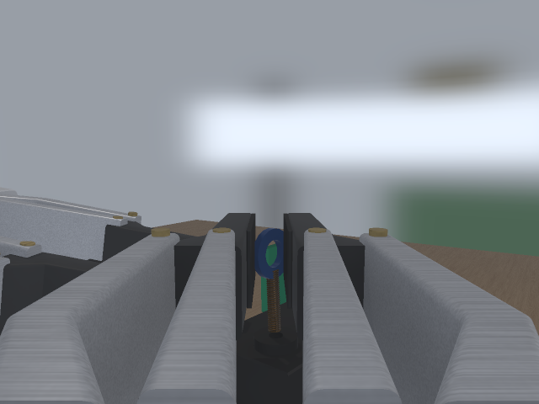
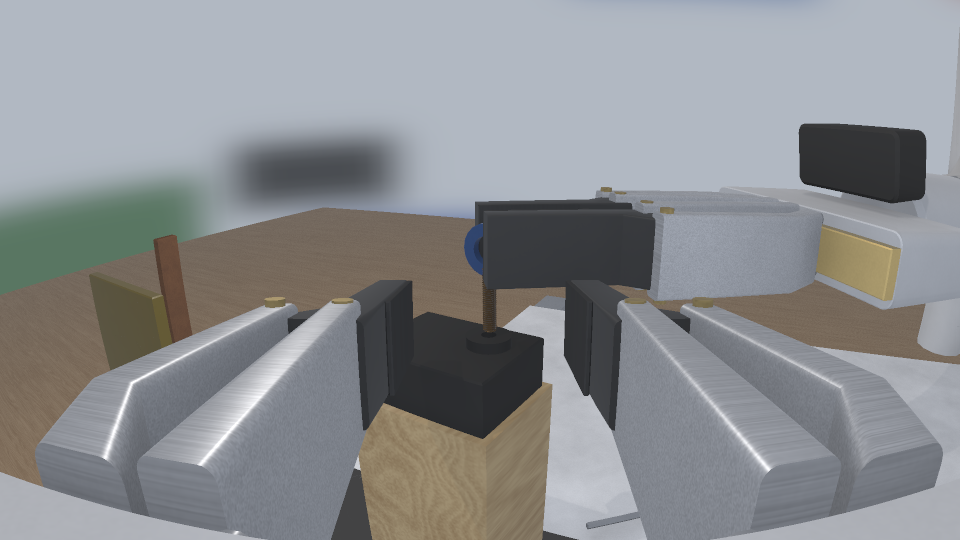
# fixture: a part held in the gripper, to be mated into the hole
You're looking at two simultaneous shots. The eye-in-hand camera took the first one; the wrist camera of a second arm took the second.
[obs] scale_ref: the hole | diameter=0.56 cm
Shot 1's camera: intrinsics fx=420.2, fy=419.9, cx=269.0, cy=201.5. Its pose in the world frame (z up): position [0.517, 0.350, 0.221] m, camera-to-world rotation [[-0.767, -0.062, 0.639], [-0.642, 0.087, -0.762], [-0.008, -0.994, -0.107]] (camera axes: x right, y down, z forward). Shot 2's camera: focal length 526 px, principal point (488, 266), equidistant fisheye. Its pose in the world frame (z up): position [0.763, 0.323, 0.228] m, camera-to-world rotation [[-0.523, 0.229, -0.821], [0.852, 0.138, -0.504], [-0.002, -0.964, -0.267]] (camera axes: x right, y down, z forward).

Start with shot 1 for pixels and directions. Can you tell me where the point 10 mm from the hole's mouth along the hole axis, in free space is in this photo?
(275, 309)
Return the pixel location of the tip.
(274, 330)
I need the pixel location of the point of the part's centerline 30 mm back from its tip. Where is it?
(271, 252)
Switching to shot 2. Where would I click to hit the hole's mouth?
(488, 334)
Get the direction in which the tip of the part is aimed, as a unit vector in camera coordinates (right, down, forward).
[0.01, 0.95, 0.30]
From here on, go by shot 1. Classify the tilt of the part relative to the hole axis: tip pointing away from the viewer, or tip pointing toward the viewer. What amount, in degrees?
toward, 1°
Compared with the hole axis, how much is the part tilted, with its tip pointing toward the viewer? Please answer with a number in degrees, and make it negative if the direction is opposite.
1
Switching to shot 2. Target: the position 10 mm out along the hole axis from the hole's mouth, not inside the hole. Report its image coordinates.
(488, 308)
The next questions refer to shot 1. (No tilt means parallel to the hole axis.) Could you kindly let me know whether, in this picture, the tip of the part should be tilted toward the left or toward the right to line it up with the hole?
The tip should be tilted toward the left.
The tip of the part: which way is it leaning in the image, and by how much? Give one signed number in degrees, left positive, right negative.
-2°
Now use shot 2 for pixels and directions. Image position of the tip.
(489, 329)
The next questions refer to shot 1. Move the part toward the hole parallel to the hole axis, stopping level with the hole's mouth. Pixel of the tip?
(274, 335)
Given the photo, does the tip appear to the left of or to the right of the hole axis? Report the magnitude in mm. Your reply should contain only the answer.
left, 0.4 mm
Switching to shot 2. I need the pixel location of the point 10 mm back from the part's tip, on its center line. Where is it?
(489, 303)
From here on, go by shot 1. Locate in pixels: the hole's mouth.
(275, 335)
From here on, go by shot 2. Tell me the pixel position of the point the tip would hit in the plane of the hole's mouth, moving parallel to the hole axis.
(489, 335)
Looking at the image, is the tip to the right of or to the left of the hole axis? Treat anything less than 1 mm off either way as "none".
none
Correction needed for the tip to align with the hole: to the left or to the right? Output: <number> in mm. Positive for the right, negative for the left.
-0.4
